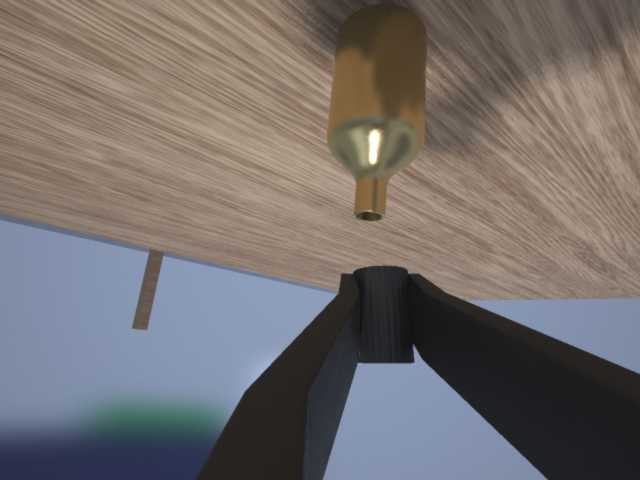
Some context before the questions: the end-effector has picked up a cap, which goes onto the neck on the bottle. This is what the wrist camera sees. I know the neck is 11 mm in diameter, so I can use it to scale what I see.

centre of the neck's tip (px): (369, 216)
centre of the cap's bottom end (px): (379, 272)
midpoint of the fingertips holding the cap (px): (379, 302)
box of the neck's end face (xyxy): [353, 210, 385, 221]
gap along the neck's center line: 19.1 mm
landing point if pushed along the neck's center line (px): (383, 218)

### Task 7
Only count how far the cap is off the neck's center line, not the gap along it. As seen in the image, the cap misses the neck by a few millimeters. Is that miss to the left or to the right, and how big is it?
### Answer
To the right, 4.7 mm

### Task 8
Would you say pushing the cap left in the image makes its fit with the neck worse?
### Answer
No

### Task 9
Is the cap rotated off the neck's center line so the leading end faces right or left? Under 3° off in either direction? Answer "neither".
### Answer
left

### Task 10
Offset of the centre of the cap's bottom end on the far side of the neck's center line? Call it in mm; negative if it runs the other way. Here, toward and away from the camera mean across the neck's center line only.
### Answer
0.9

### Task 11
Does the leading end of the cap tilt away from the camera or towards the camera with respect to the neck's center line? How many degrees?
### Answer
2° away
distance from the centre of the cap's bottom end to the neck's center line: 4.8 mm
